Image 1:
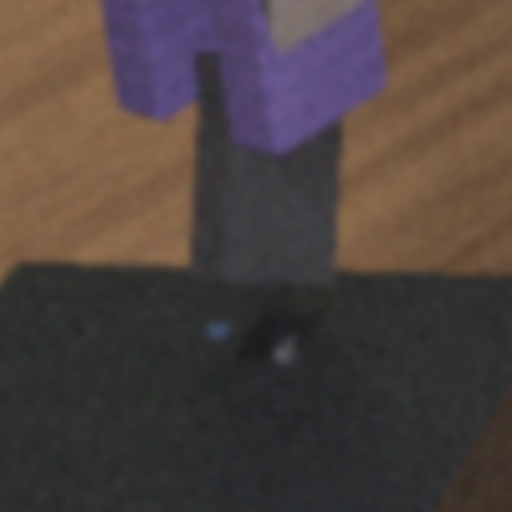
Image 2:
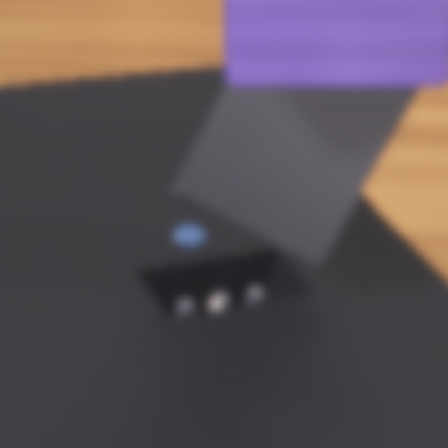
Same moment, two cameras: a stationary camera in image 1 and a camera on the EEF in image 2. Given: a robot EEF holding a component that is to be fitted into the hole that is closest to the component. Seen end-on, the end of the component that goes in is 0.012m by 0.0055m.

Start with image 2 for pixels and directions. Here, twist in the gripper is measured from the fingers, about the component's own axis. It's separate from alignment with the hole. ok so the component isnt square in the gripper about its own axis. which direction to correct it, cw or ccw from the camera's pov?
ccw
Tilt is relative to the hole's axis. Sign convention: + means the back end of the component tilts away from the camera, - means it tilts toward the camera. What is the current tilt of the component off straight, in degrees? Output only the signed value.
+8.4
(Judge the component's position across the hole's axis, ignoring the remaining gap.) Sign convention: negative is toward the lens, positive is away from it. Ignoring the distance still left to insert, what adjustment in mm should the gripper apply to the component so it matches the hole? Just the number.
-3.0
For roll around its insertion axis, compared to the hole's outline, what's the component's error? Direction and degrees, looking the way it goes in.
Clockwise 41.0°
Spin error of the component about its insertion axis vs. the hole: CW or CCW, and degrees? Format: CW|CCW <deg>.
CW 41.0
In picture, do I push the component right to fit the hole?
No
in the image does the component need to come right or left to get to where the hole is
left
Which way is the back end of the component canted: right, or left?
It's canted right.
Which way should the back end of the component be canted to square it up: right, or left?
It should be canted left.
